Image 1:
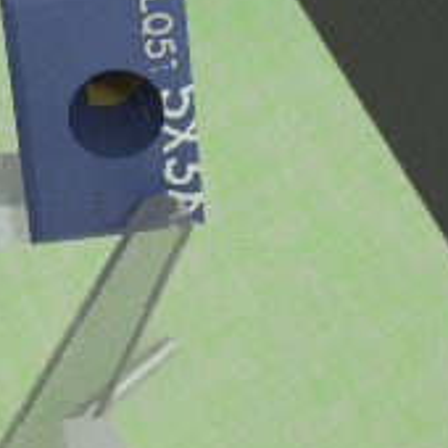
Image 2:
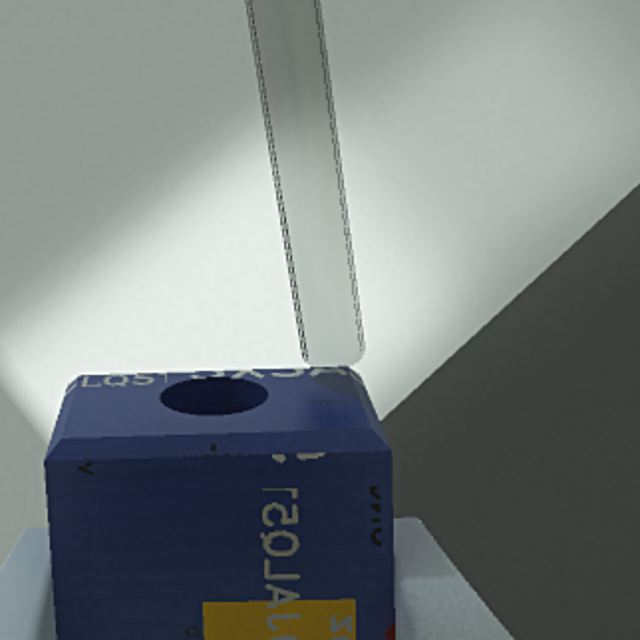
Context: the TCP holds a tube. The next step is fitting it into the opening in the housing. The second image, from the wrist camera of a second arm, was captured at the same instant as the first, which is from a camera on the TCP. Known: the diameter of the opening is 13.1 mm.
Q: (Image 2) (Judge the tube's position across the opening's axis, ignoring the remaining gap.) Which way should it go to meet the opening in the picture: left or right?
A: Left

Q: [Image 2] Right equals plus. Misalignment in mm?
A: 15 mm

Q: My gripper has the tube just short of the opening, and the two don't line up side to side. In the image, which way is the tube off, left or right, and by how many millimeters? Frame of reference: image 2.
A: Right, 15 mm

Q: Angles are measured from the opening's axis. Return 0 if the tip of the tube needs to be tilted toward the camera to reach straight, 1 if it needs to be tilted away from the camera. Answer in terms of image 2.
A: 0

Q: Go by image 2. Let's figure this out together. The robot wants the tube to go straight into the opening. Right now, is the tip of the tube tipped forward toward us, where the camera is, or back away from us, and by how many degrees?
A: Back away from us, 18 degrees.

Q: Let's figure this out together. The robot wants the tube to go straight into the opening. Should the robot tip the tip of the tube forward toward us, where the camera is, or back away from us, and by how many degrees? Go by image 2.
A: Forward toward us, 18 degrees.

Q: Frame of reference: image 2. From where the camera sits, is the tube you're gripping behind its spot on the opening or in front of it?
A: Behind

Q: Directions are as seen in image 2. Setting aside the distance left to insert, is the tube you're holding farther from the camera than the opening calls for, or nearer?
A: Farther

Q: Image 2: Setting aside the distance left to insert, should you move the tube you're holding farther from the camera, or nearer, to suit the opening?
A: Nearer

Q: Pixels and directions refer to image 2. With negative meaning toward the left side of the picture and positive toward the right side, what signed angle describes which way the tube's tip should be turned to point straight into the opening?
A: -6°

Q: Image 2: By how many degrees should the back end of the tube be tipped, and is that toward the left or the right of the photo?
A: 6°, toward the right.

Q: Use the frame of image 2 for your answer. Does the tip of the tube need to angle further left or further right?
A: Further left
